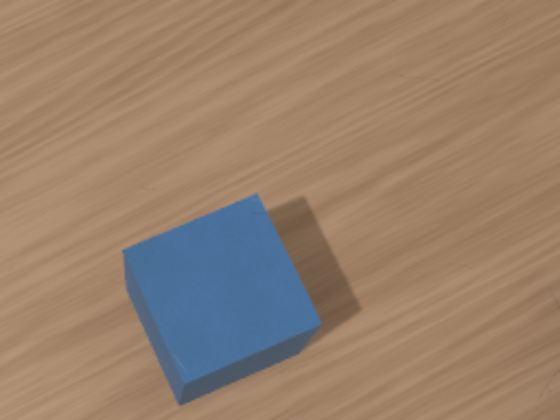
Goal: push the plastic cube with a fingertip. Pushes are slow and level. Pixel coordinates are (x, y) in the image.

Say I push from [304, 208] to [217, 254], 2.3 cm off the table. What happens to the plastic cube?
It slides, and turns counterclockwise by about 30° (seen from above).
